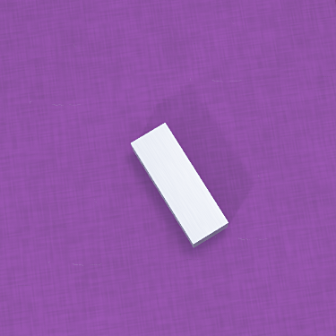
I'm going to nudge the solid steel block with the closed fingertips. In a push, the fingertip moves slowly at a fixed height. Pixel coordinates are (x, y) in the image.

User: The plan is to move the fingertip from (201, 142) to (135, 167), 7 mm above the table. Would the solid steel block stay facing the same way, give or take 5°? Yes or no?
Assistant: No
